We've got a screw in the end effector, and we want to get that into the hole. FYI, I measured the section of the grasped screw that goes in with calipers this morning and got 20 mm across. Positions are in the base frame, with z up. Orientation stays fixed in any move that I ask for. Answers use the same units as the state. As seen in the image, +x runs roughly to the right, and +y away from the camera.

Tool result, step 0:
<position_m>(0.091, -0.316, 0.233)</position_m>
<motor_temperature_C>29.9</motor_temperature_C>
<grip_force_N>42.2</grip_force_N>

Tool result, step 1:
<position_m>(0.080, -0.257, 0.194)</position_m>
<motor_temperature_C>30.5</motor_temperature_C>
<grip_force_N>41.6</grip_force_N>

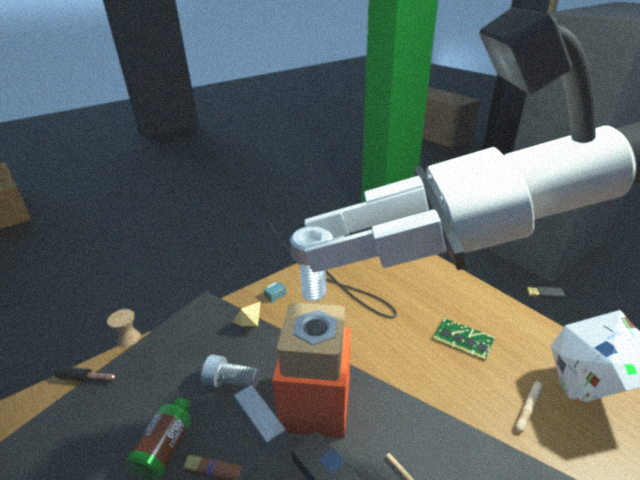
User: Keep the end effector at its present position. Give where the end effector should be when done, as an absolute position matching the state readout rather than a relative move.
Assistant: (0.080, -0.257, 0.194)
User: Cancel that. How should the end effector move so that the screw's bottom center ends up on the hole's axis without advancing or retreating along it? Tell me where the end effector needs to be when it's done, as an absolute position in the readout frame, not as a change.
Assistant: (0.080, -0.257, 0.194)
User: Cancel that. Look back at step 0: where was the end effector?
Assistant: (0.091, -0.316, 0.233)
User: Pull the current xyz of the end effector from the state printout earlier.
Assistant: (0.080, -0.257, 0.194)
